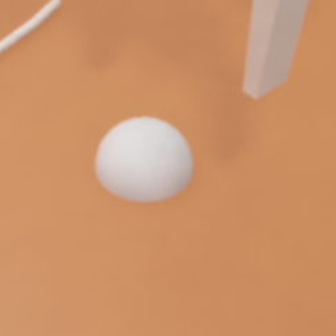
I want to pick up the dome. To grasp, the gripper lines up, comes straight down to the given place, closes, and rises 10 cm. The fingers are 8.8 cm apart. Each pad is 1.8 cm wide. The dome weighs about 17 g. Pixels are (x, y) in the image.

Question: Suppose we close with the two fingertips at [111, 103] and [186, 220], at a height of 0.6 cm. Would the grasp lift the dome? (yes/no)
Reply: yes
